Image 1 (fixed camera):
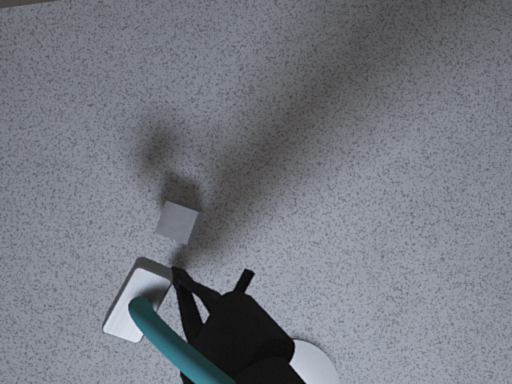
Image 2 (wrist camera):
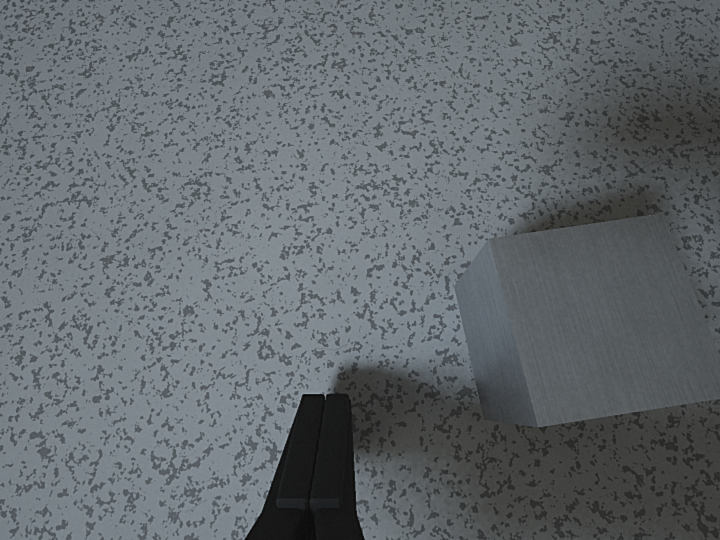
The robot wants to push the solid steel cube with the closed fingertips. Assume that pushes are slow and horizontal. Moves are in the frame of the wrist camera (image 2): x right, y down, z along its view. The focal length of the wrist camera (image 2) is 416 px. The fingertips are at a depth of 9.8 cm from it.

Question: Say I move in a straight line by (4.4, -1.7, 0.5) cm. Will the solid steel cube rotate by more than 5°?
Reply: No
